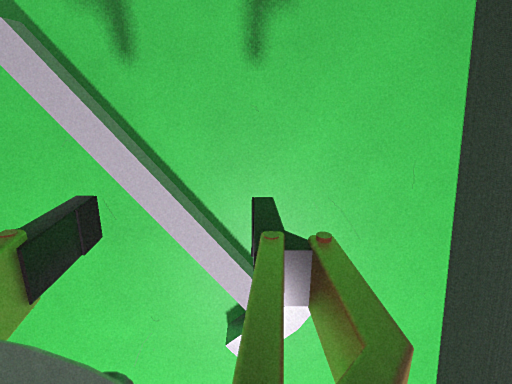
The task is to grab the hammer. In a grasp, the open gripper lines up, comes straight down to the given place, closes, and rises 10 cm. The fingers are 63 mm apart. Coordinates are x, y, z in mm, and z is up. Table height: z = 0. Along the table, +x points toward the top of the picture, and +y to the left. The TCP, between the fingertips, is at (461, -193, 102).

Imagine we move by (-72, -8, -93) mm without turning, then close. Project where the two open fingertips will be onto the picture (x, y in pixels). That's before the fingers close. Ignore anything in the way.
(179, 259) and (264, 259)

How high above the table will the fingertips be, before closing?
8 mm

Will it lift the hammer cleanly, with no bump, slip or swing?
Yes.
